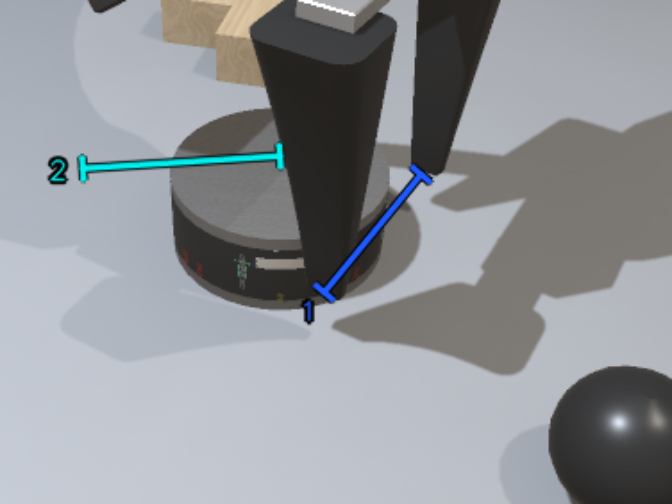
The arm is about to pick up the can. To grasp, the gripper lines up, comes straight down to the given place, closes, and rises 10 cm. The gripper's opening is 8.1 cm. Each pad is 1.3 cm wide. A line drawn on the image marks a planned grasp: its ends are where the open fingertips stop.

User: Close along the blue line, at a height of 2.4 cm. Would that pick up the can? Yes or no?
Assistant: No
